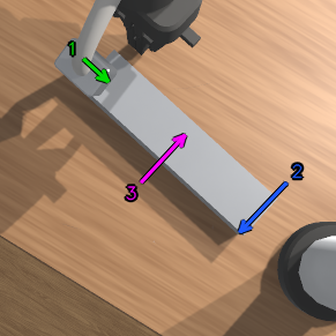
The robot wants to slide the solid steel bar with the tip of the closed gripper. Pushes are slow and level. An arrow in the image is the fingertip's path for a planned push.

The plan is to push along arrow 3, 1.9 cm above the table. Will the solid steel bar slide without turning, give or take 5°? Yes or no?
Yes
